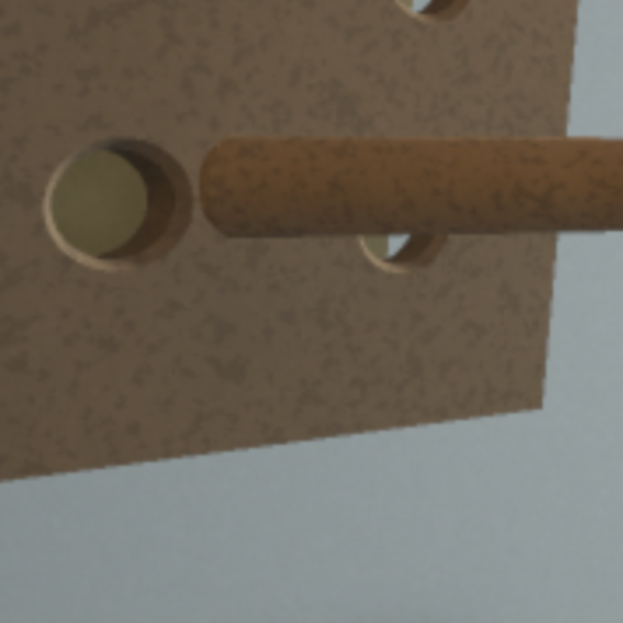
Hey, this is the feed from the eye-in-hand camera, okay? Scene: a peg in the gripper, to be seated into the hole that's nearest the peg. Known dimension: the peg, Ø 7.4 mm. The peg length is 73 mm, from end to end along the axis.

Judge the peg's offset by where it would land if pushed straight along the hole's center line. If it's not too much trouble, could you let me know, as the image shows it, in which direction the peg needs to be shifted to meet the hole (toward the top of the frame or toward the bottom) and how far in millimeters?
Toward the bottom of the frame, 1.6 mm

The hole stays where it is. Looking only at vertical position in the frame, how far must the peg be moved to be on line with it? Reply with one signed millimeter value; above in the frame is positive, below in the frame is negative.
-1.6 mm

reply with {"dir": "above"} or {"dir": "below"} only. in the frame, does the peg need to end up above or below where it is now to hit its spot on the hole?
{"dir": "below"}

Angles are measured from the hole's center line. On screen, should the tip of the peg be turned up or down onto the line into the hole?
up

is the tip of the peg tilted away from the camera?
no

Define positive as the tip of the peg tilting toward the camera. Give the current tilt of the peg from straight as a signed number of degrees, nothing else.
36

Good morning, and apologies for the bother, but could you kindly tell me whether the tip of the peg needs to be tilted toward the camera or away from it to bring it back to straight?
Away
